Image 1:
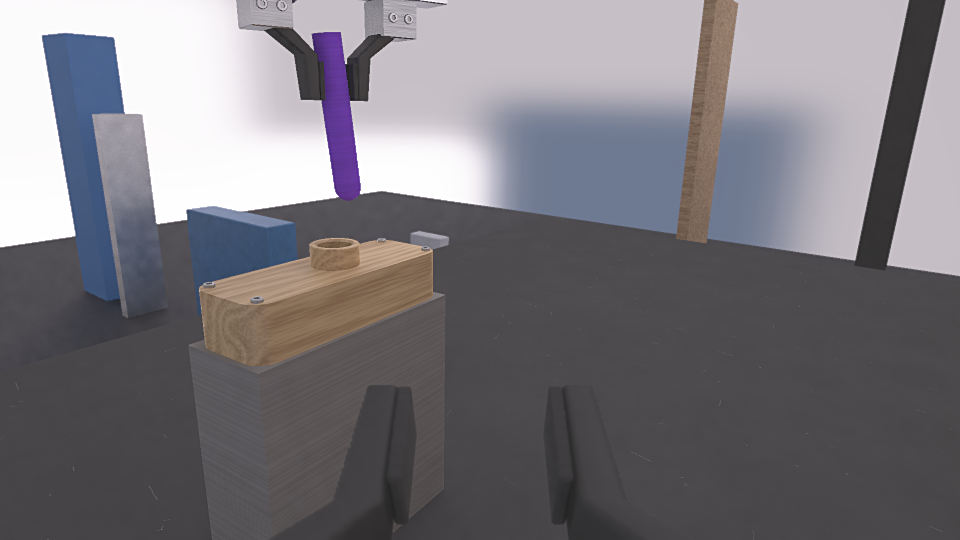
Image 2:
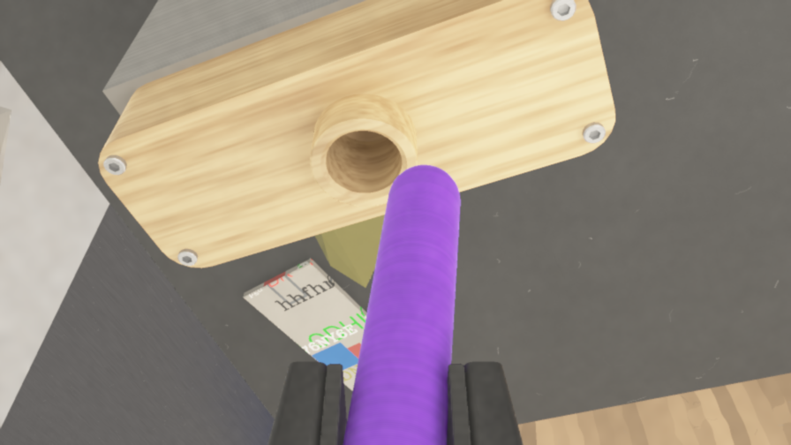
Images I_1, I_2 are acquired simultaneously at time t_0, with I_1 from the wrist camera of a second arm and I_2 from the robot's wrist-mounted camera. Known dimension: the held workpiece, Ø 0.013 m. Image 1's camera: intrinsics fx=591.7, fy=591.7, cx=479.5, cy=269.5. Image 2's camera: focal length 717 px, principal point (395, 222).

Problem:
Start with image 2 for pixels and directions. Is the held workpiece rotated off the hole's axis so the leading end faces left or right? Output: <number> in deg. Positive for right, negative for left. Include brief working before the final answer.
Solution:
Leading end at (426, 179)
50 mm back along its center line: (399, 403)
If it were straight, that would be at (439, 405)
The difference has a component of 39.2 px left
At about 7.51 px/mm, that's 39.2 / 7.51 = 5.2 mm
Its tail end leans asin(5.2 / 50) = 6° that way, so its leading end points right
=> 6
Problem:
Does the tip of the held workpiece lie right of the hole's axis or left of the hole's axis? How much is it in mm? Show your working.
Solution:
Leading end at (426, 179), hole at (363, 165)
Gap along the axis ≈ 18.2 mm
Pushed straight in, it lands at (423, 126)
Its miss has a component of 59.8 px right
Scale that way ≈ 4.76 px/mm
Offset = 59.8 / 4.76 = 12.6 mm
=> right, 12.6 mm
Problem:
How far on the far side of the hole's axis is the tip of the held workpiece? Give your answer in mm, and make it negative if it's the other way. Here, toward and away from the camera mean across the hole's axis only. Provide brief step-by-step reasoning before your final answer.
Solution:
Image 2: leading end at (426, 179), hole at (363, 165)
Image 1: leading end at (349, 200), hole at (334, 243)
Let g be the gap along the axis, d the offset away from image 2's camera, and s the offset to the right in image 2
s ≈ 12.5 mm
In image 2 it looks 1.9 mm out along the axis: 0.59 g + 0.81 d - 0.06 s = 1.9
In image 1 it looks 20.9 mm out along the axis: 0.97 g - 0.22 d + 0.08 s = 20.9
Solving: g = 18.2 mm, d = -10.0 mm
=> -10.0
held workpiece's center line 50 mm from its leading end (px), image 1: (334, 94)
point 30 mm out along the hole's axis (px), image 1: (331, 180)
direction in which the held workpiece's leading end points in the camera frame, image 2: [0.10, -0.64, 0.76]
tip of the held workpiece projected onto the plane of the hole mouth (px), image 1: (350, 236)
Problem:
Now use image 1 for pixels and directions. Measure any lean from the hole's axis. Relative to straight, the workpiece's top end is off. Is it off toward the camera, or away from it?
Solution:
toward
